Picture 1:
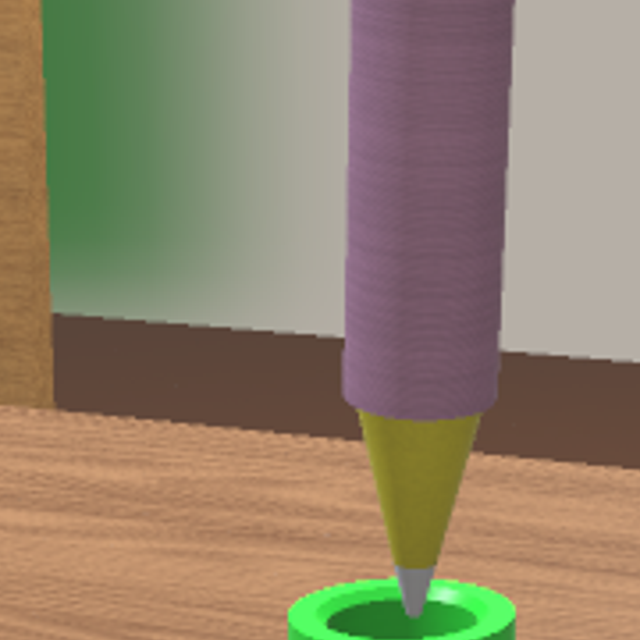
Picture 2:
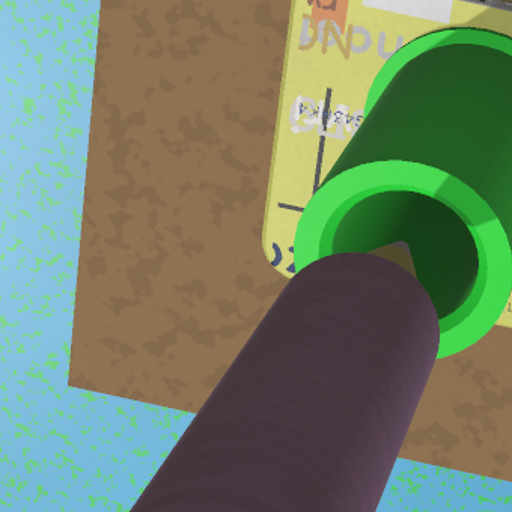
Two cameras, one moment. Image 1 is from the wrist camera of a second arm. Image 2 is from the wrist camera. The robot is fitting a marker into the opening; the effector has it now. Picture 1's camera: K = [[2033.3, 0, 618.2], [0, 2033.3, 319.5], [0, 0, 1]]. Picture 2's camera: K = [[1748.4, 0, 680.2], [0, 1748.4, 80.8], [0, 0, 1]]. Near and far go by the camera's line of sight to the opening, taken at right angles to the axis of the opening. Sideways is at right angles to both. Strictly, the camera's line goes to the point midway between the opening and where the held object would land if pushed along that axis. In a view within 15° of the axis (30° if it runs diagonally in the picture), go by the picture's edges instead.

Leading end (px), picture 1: x=413, y=613
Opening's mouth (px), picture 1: x=402, y=611
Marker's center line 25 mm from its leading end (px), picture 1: x=420, y=406
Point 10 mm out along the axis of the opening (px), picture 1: x=402, y=526
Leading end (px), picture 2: x=401, y=247
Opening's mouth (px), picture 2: x=402, y=263
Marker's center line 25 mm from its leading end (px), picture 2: x=359, y=326
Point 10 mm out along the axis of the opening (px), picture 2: x=382, y=303
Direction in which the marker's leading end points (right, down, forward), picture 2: [0.01, -0.22, 0.97]
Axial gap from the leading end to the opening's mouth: 0.0 cm
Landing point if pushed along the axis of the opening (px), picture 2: x=401, y=246
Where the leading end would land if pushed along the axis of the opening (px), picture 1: x=413, y=616

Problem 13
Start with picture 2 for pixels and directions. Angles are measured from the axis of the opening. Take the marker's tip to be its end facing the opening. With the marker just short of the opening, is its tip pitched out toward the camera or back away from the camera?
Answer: Back away from the camera

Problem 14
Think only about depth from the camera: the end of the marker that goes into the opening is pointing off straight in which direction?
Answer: Away from the camera

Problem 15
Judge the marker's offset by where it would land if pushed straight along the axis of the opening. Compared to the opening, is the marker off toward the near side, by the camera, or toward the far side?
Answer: Toward the near side, 2 mm.

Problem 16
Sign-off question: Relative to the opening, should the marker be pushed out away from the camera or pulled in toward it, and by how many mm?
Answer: Out away from the camera, 2 mm
